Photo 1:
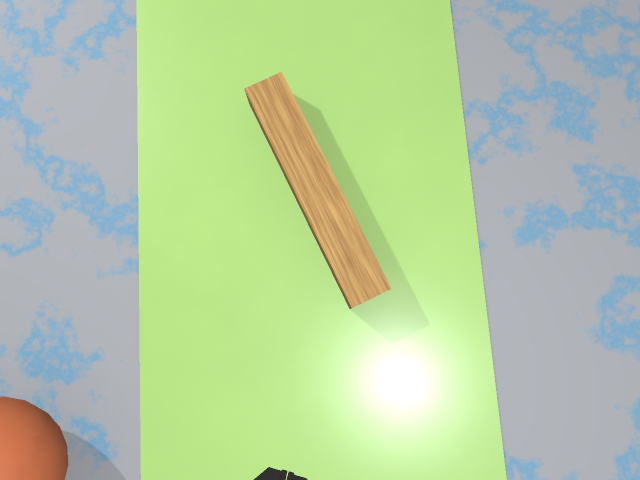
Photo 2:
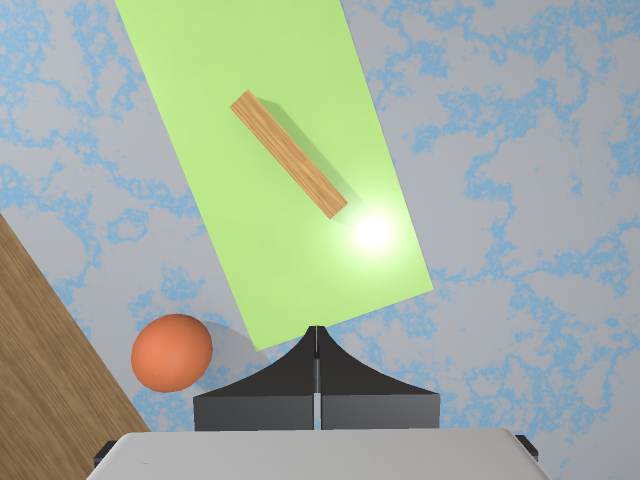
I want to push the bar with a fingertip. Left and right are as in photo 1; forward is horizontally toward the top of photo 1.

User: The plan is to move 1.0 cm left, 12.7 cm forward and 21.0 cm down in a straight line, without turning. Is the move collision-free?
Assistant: No.
